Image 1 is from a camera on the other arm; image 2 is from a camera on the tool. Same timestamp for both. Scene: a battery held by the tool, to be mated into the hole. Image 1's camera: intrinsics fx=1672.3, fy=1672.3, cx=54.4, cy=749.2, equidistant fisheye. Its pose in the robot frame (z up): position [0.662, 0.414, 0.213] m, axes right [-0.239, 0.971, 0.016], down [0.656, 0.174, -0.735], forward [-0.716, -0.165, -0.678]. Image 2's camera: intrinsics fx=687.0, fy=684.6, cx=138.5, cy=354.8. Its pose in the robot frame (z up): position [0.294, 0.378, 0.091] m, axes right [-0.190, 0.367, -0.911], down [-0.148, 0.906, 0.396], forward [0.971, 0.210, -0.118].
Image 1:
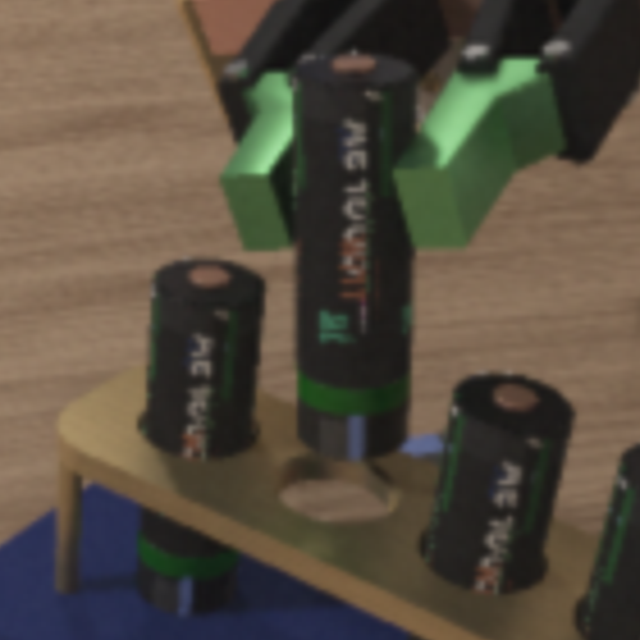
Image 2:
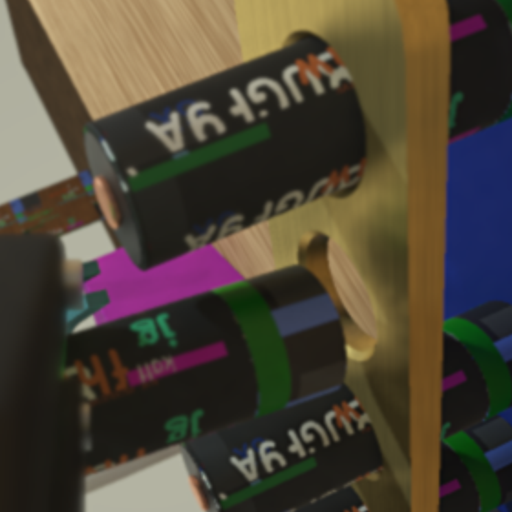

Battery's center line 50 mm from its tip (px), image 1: [354, 179]
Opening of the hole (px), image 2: [334, 296]
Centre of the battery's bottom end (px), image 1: [352, 433]
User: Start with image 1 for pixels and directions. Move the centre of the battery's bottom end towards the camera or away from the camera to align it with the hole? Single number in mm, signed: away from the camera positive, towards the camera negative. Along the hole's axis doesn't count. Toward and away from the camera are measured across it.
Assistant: -6.5
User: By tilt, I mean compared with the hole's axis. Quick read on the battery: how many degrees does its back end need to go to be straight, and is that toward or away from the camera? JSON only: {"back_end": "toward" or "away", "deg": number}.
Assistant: {"back_end": "toward", "deg": 2}
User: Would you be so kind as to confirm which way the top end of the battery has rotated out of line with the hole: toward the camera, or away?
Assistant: Away
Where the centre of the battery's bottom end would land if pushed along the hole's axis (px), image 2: [356, 308]
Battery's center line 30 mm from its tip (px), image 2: [134, 386]
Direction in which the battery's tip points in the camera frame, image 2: [0.94, -0.30, 0.17]
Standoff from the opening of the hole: 7.9 mm
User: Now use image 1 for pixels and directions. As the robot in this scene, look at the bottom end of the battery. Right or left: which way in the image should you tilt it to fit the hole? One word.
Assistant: left
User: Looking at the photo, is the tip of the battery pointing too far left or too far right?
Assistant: It's pointing too far right.
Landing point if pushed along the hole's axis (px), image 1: [347, 469]
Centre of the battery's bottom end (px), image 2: [312, 327]
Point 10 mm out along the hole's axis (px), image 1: [342, 440]
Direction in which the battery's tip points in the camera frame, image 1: [0.08, 0.77, 0.63]
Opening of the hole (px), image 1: [335, 486]
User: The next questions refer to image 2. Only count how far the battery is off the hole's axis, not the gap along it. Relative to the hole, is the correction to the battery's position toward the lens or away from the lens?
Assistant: Away from the lens
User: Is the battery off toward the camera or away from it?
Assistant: toward
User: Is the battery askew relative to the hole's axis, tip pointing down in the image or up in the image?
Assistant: Down
